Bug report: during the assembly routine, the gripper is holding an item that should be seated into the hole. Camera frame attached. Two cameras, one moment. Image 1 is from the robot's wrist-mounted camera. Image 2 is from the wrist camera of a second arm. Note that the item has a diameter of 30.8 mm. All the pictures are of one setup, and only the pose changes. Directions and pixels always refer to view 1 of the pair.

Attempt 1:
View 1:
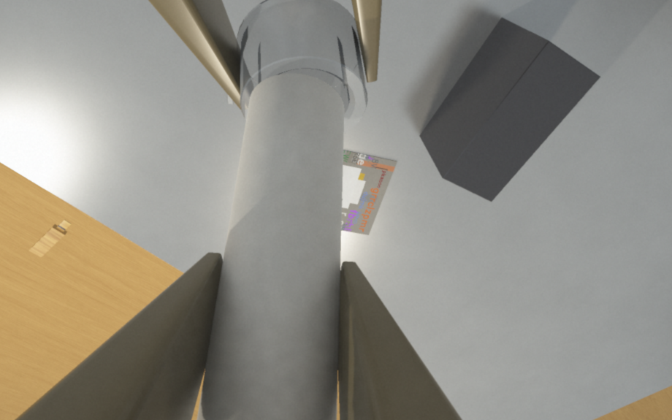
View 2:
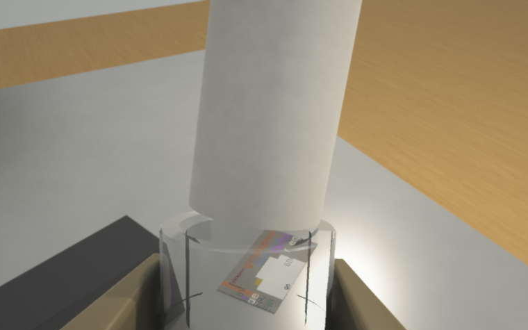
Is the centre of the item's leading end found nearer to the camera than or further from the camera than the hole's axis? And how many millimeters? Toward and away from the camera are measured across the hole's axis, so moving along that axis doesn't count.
4.9 mm nearer
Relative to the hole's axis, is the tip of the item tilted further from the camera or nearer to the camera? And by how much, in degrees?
0°
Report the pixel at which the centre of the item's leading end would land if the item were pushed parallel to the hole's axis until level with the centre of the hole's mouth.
(296, 97)
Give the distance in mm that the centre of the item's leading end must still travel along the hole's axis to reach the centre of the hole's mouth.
5.1 mm

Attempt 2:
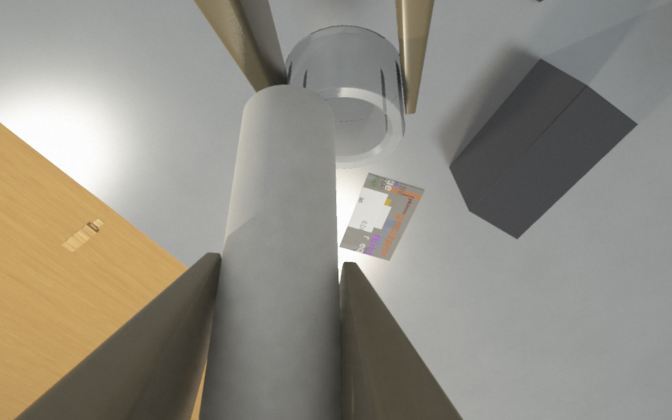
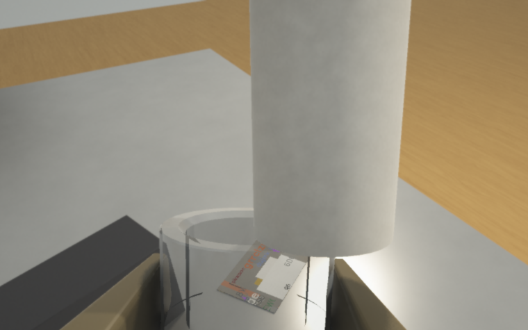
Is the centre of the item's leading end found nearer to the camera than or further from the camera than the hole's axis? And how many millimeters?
6.4 mm nearer
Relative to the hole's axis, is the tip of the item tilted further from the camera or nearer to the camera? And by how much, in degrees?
4° further
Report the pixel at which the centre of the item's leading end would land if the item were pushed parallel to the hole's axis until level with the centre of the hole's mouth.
(289, 117)
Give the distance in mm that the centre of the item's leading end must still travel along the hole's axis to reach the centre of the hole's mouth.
1.7 mm
